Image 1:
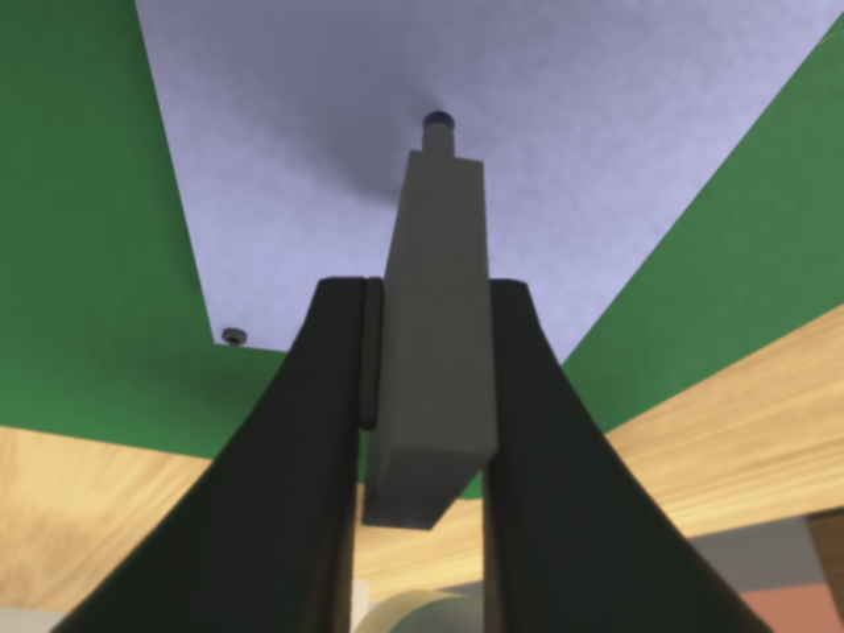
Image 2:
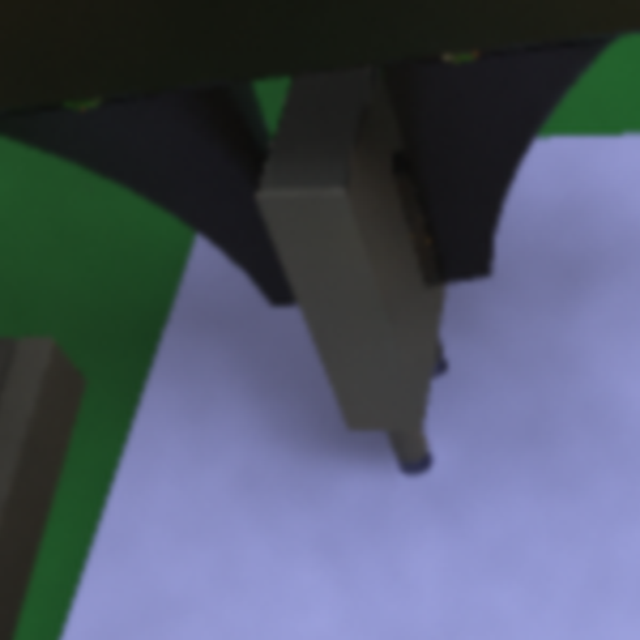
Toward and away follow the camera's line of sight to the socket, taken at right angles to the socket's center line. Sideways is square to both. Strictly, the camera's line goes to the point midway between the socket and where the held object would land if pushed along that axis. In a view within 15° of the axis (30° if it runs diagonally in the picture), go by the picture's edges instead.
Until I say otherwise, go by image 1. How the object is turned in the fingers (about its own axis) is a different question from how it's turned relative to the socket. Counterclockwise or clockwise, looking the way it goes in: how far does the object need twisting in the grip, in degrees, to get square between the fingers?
counterclockwise, 10 degrees

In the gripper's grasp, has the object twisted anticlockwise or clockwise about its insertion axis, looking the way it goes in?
Clockwise

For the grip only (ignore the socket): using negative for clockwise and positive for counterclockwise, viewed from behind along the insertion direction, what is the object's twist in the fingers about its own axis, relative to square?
-10°
